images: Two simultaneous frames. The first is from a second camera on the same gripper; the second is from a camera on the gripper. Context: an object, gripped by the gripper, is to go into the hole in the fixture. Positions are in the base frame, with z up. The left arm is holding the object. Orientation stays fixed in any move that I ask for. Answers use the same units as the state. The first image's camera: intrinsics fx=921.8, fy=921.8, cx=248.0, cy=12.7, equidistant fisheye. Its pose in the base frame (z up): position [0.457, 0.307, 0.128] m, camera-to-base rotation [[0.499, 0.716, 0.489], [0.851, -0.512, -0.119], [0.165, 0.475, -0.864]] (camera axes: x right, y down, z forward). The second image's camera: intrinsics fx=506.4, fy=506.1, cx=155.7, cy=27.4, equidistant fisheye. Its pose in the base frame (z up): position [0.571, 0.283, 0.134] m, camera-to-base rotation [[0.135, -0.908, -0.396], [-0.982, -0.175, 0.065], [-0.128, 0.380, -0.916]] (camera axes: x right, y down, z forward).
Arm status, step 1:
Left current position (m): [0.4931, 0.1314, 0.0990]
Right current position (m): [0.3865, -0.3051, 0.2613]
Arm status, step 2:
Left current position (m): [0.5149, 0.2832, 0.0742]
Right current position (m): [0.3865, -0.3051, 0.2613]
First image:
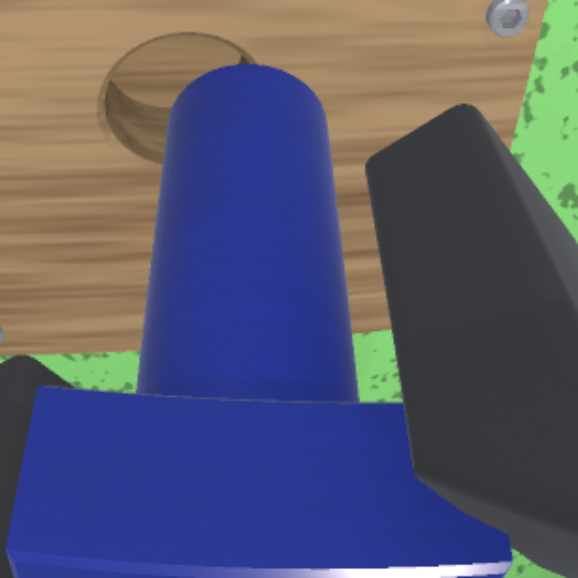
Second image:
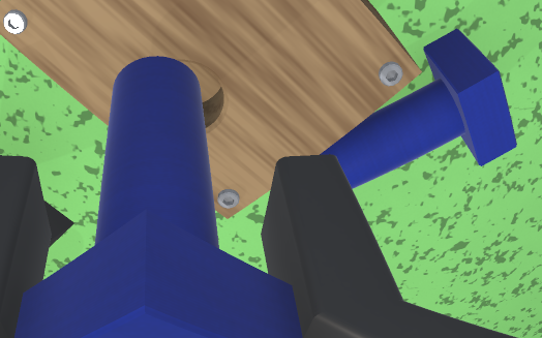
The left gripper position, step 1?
[0.4931, 0.1314, 0.0990]
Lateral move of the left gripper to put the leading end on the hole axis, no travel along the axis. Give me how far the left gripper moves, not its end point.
[-0.0039, -0.0055, 0.0000]
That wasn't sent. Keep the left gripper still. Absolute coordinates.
[0.5149, 0.2832, 0.0742]
